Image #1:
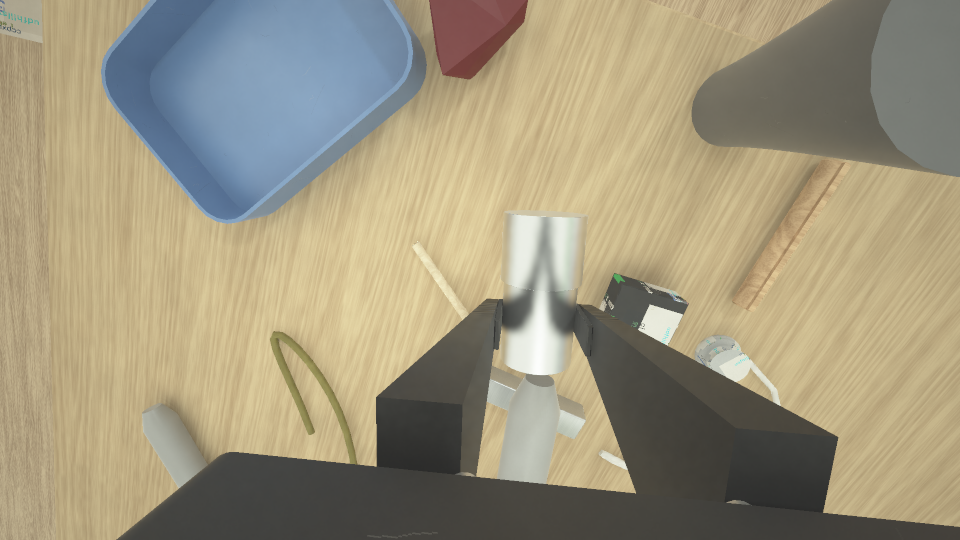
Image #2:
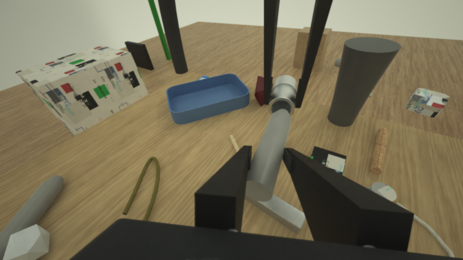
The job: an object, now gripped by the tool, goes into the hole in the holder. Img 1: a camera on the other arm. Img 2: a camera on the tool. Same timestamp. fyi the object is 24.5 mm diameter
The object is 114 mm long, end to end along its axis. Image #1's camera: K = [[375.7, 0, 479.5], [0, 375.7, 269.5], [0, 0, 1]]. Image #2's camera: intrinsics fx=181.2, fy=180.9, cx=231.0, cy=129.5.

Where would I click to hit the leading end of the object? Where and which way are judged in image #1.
(539, 379)

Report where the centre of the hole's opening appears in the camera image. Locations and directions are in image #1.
(535, 358)

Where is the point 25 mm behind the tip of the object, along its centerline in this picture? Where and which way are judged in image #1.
(531, 425)

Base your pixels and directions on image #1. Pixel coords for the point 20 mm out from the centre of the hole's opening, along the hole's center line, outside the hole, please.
(532, 396)

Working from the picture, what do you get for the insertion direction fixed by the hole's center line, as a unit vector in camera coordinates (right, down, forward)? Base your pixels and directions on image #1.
[0.03, -0.97, -0.22]

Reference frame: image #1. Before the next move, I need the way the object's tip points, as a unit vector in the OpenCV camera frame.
[0.13, -0.97, -0.22]

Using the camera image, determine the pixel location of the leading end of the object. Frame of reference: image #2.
(282, 113)

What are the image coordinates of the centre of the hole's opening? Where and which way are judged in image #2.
(281, 109)

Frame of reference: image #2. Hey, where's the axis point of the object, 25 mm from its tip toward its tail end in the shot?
(278, 125)

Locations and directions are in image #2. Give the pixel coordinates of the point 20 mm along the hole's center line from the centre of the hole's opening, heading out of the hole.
(279, 117)

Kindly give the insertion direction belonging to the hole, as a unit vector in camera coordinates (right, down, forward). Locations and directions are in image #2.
[0.29, -0.61, 0.74]

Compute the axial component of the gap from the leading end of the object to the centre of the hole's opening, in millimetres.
10.4

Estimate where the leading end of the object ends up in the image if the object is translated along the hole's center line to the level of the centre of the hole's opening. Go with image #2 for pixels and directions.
(283, 109)

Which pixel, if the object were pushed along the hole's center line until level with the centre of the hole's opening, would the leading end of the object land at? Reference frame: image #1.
(541, 358)

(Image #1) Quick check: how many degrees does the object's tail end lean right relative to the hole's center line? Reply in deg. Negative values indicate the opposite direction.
-5

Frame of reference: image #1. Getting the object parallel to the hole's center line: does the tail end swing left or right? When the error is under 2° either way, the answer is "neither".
Right

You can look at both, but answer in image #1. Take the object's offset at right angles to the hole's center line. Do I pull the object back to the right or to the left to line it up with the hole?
left

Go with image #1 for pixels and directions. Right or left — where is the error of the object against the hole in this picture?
Right

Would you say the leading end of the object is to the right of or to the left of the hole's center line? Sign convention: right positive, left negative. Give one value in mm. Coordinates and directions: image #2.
2.9

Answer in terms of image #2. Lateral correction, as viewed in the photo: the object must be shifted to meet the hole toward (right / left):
Left

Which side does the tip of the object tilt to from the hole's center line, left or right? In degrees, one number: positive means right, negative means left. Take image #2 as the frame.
6
